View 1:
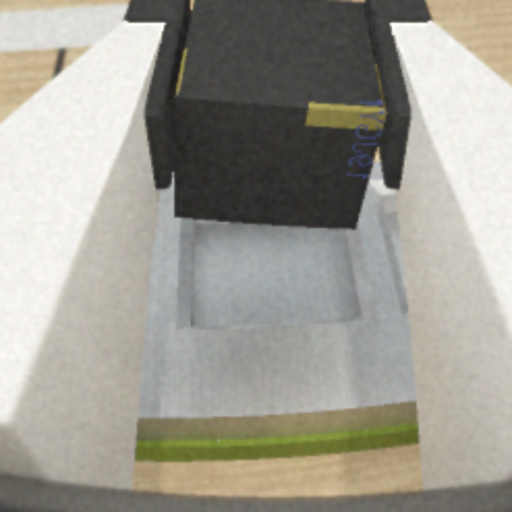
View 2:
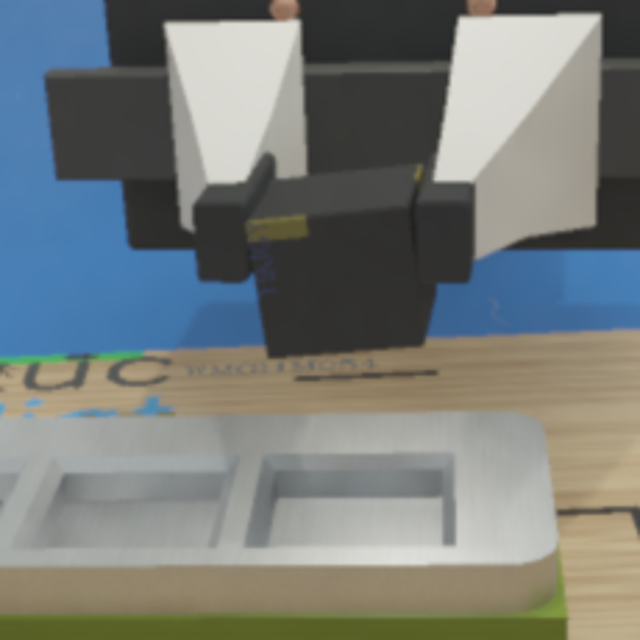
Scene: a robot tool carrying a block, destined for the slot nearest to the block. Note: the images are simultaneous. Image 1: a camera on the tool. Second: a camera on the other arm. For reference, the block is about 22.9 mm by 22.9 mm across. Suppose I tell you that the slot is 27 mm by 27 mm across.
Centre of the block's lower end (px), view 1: (266, 163)
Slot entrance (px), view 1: (271, 251)
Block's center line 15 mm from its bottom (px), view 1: (277, 79)
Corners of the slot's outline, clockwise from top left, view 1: (192, 197), (339, 190), (363, 309), (189, 319)
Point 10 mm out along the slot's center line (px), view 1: (270, 211)
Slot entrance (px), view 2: (354, 497)
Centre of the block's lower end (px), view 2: (355, 326)
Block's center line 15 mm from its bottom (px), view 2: (342, 229)
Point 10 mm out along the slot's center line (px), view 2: (351, 438)
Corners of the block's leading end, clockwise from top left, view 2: (292, 307), (437, 294), (425, 347), (267, 360)
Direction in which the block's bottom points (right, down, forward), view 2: [0.14, 0.90, 0.42]
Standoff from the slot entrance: 25.8 mm
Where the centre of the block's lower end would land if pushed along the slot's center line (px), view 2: (361, 481)
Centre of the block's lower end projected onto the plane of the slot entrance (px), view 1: (268, 277)
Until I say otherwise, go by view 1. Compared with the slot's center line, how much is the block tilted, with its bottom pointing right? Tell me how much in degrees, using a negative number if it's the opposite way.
-6
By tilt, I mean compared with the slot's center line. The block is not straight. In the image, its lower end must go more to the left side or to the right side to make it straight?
right
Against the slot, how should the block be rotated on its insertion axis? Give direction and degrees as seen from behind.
Anticlockwise 4°
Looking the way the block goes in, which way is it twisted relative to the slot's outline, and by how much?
Clockwise, 4°
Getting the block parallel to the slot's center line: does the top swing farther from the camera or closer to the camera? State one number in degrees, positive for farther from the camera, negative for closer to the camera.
2
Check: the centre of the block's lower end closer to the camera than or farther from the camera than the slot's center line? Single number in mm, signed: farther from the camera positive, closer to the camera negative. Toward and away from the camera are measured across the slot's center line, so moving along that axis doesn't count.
-5.6
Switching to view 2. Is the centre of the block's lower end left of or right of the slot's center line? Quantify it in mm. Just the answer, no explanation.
1.2 mm right
